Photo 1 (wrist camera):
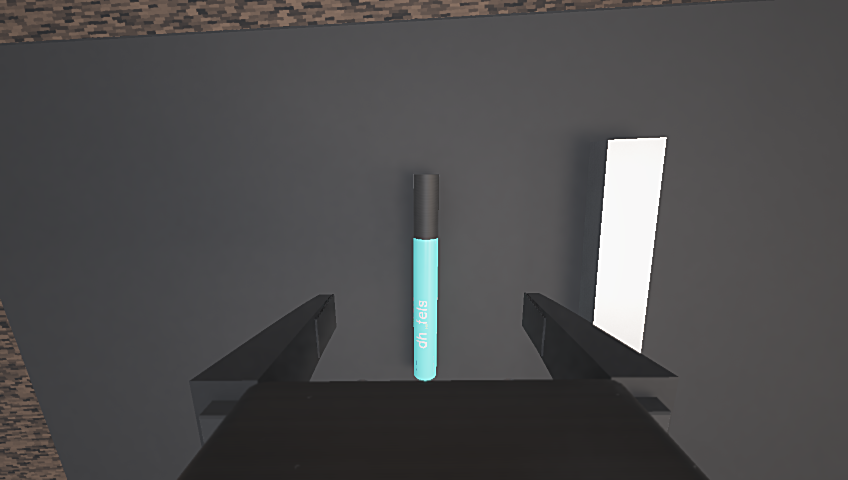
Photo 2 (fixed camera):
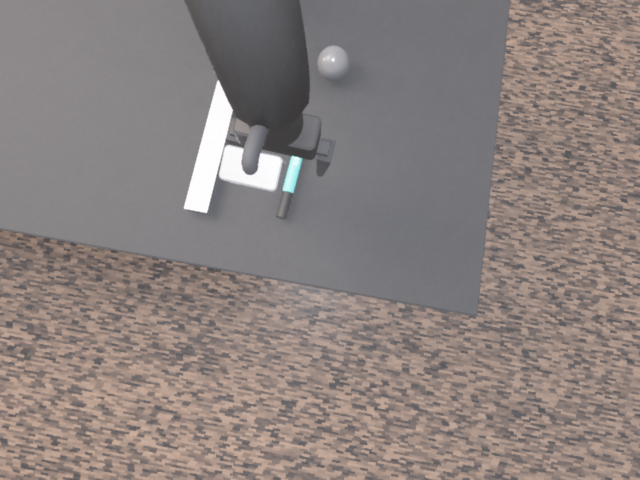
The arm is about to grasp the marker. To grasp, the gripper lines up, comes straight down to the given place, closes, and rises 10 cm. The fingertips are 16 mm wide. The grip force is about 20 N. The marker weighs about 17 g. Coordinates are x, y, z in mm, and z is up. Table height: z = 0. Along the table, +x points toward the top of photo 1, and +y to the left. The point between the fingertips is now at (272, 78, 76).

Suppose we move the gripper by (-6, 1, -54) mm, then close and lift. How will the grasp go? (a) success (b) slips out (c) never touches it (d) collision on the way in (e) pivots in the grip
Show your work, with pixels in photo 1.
Open fingertips: (356, 282) and (493, 281)
Their height above the table: 22 mm
Way in: clear.
Between the pads: nothing. They close 6 mm short of it.
Answer: c
